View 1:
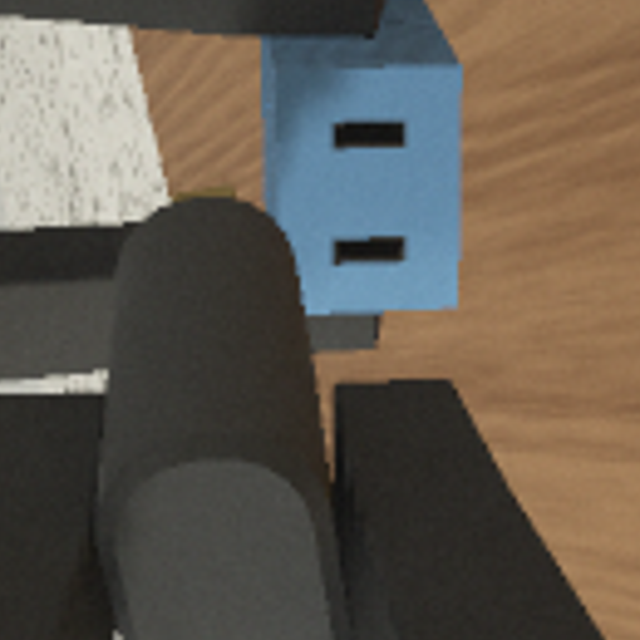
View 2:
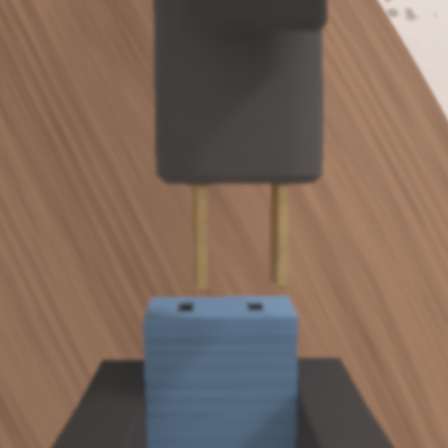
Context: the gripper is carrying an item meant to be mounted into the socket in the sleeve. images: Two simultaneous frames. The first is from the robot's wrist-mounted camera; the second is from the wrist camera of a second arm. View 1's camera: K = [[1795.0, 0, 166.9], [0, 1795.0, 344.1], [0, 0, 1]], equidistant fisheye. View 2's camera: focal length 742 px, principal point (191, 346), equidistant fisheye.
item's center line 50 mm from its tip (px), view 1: (224, 515)
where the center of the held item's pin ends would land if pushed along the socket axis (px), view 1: (213, 228)
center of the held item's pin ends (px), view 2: (239, 286)
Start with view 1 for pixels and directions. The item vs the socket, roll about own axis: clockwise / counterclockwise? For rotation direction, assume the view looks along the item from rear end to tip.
counterclockwise
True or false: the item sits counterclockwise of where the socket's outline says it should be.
True.
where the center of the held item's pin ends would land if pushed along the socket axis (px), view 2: (240, 326)
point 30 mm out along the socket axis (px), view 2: (217, 141)
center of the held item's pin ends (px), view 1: (215, 253)
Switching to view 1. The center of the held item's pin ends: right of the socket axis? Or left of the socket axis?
left
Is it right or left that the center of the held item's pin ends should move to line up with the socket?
right
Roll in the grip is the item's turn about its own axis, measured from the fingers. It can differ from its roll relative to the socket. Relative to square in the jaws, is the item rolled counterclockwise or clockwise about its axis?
counterclockwise
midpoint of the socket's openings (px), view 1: (369, 193)
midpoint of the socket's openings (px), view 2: (220, 306)
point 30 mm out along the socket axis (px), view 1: (407, 313)
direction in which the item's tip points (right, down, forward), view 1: [0.01, -0.44, 0.90]
